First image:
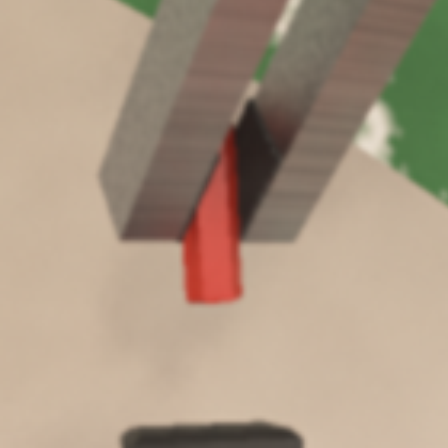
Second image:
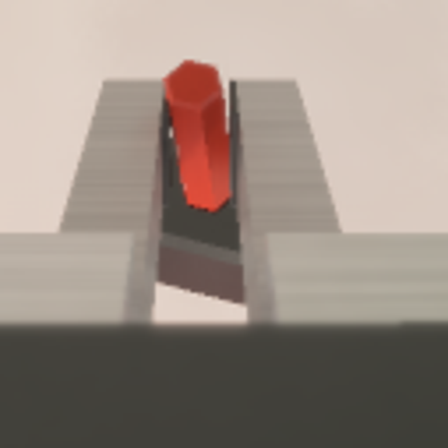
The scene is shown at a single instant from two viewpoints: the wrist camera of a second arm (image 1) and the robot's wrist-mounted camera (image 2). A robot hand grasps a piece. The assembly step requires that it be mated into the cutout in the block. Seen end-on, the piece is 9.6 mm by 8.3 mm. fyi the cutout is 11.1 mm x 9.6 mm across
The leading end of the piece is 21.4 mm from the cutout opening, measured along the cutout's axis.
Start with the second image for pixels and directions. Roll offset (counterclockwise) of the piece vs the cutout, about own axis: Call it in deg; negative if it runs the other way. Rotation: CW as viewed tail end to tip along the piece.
0
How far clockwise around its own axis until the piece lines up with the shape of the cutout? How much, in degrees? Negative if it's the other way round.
0
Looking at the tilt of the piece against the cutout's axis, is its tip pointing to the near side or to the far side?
far side
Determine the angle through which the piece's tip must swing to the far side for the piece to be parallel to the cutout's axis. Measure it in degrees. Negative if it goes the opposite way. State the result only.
-6
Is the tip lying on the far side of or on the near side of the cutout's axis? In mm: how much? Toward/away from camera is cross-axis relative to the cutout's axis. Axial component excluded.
near side, 14 mm
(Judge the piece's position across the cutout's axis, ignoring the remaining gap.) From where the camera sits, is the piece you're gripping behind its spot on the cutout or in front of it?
In front
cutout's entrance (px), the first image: (187, 427)
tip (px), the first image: (214, 301)
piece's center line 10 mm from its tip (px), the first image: (210, 241)
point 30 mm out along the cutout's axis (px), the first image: (181, 258)
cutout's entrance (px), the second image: (208, 190)
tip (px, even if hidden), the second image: (208, 188)
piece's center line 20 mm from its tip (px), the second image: (199, 130)
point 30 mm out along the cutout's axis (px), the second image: (211, 95)
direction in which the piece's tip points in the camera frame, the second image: [0.04, 0.45, 0.89]
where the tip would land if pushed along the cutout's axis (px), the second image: (206, 250)
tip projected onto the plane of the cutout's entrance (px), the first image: (218, 431)
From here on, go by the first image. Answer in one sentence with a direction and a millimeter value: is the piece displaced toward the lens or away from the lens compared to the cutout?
It is displaced 13 mm toward the lens.
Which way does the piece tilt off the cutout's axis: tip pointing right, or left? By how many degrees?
right, 2 degrees
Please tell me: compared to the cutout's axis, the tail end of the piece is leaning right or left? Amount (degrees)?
left, 2 degrees
